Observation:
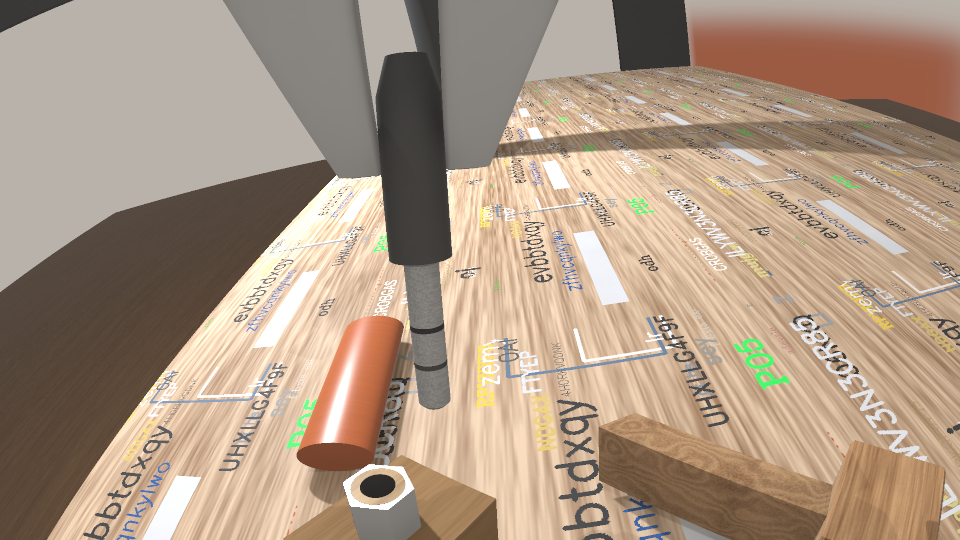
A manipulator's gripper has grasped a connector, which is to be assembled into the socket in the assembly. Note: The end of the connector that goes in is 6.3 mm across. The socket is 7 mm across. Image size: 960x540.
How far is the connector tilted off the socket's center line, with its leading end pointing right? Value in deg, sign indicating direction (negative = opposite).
-0.5
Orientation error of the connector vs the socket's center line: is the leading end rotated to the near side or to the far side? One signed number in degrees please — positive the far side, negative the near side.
-2.3
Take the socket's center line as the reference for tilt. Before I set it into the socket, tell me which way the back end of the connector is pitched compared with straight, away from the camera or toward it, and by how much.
Away from the camera by 2.3°
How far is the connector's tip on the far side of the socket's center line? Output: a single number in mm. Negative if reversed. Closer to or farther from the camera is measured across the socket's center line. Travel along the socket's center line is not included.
+9.4
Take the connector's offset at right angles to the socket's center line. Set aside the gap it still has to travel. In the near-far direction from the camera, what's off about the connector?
It's too far from the camera.
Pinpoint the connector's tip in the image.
[435, 403]
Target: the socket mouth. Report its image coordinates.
[377, 485]
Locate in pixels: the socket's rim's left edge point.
[359, 488]
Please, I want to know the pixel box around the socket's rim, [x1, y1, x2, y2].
[359, 474, 395, 498]
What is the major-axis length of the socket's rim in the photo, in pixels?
36 px
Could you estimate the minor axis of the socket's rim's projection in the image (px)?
23 px
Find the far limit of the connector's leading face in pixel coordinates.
[433, 398]
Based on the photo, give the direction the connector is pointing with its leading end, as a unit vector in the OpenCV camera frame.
[0.06, 0.96, 0.26]
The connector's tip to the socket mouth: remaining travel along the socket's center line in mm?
11.1 mm
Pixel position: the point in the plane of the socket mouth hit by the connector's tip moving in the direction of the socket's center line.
[440, 447]
